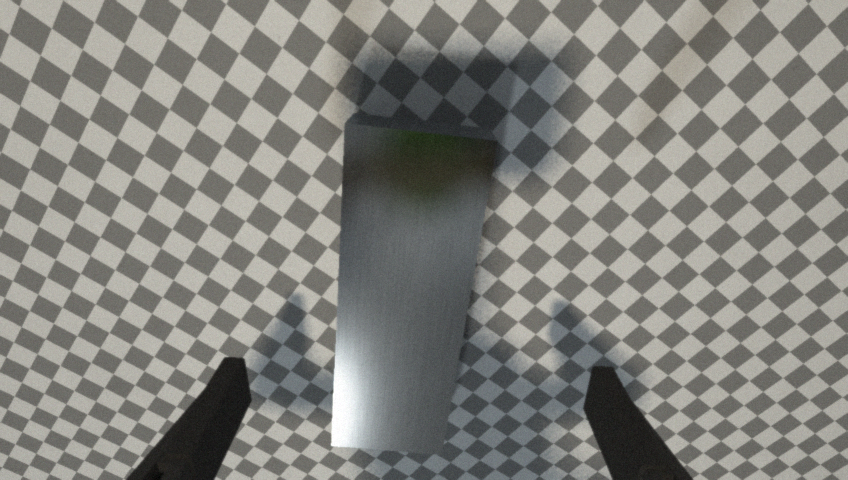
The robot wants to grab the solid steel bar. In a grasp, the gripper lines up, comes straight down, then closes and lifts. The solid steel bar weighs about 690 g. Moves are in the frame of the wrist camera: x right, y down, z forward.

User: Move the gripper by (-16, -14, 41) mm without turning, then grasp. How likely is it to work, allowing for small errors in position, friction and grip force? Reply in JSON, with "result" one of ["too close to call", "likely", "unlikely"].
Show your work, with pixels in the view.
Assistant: Open fingertips: (246, 302) and (497, 308)
Their height above the table: 9 mm
Way in: clear.
The fingers overlap it by 9 mm from their tips.
Width at the pads: 42 mm
Once gripped, the pads press on it head-on.
Weight: about 690 g
Center of mass: (402, 303), 1 mm horizontally from the middle of where it's gripped
The pads can hold that.
Answer: {"result": "likely"}
